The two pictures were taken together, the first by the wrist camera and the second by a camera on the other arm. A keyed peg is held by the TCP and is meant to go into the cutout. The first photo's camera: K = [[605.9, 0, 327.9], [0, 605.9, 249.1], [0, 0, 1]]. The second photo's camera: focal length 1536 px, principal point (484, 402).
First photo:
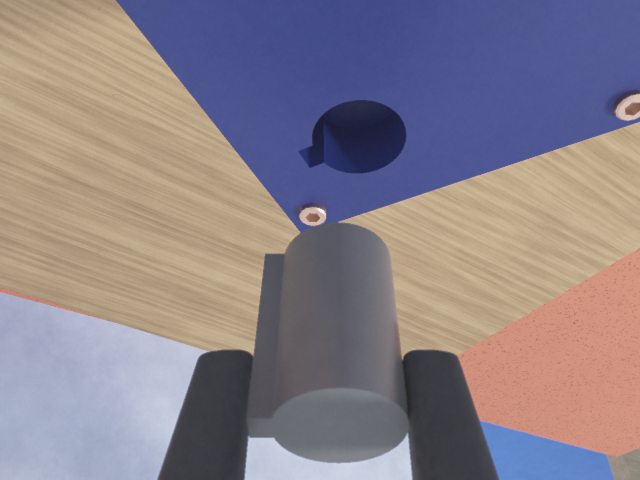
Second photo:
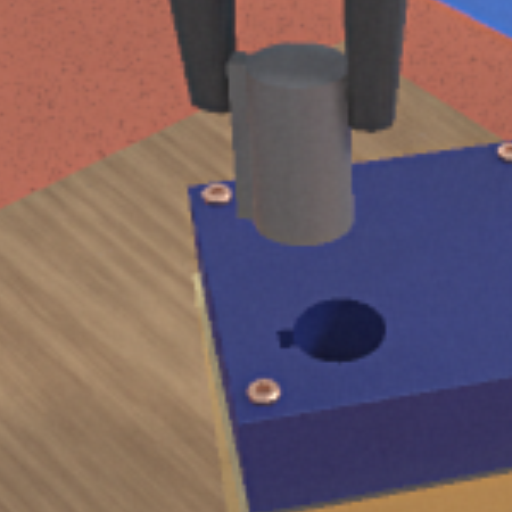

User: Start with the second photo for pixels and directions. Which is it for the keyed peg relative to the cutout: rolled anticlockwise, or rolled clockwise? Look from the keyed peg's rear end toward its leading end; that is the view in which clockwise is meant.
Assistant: clockwise
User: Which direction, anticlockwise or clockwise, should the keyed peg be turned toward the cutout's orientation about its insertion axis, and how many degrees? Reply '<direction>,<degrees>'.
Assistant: anticlockwise,26
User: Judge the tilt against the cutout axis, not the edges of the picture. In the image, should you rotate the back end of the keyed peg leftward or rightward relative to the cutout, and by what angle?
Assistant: Leftward, 2°
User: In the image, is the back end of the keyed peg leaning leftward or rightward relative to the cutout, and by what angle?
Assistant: Rightward, 2°
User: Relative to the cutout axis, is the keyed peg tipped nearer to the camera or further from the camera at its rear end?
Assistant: further
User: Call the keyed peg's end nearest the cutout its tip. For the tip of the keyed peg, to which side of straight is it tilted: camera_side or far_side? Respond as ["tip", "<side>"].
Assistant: ["tip", "camera_side"]
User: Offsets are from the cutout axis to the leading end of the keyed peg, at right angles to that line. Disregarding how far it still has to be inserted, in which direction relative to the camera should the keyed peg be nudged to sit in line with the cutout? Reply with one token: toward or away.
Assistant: away
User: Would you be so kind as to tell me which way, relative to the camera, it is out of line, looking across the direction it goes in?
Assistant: Toward the camera
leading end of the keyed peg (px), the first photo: (337, 263)
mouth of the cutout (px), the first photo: (359, 139)
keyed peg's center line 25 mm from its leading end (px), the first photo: (339, 402)
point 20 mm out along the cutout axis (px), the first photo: (364, 221)
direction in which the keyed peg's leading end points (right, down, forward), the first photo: [0.00, -0.67, 0.74]
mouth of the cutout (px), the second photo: (339, 330)
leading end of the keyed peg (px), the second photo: (303, 219)
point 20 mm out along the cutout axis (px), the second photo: (334, 246)
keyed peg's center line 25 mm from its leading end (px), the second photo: (298, 85)
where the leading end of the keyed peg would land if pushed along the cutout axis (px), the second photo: (312, 334)
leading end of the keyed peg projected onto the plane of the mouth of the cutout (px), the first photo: (333, 148)
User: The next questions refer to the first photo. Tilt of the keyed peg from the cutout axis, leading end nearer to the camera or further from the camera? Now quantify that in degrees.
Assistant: further, 8 deg
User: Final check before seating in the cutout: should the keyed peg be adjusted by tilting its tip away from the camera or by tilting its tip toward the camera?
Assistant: It should be adjusted by tilting its tip 8° toward the camera.
